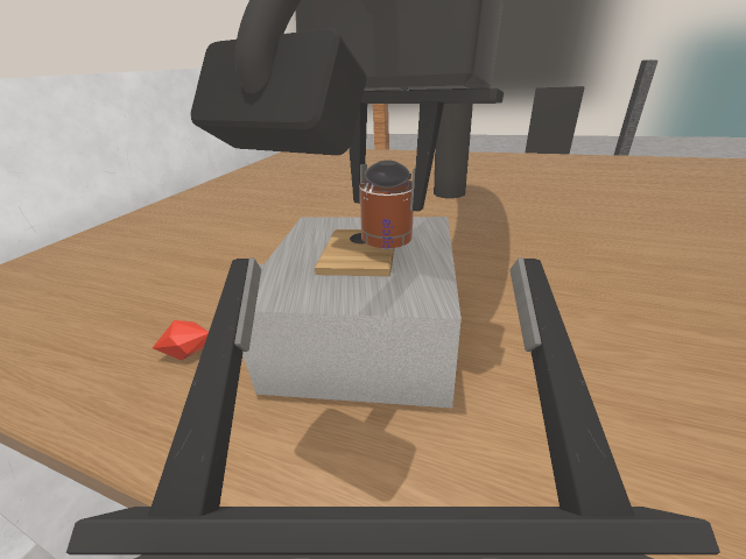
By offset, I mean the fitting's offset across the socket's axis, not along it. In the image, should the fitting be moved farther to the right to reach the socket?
No
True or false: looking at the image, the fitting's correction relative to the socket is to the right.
False
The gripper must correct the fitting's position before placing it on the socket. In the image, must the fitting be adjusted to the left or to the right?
To the left
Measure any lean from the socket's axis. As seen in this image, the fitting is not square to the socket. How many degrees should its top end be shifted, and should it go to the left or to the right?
2 degrees, to the left
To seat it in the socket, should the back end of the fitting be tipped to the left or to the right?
left
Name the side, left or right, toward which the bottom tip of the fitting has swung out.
left
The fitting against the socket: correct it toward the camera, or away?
away
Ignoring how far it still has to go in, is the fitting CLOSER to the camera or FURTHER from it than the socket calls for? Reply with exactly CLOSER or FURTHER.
CLOSER
